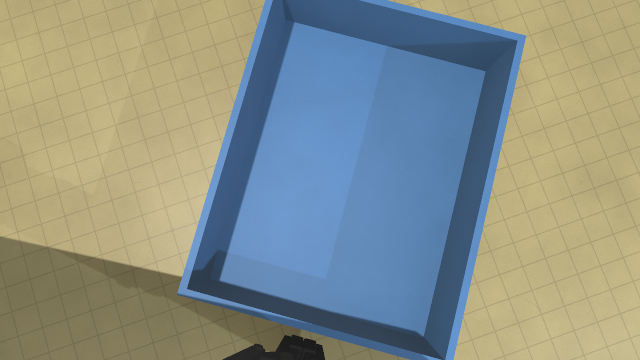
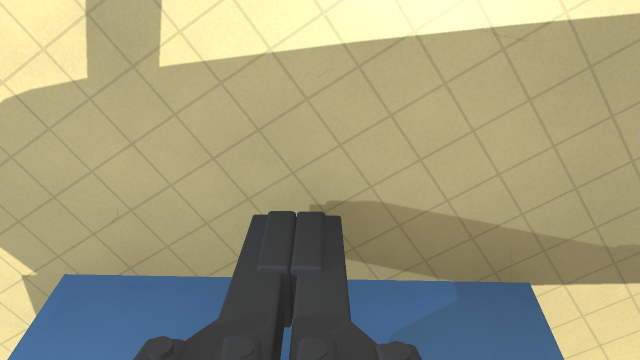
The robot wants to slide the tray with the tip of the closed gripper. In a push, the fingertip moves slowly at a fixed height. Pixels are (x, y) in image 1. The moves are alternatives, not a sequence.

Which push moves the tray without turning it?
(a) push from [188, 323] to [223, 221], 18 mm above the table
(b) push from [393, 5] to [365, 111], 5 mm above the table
(b)
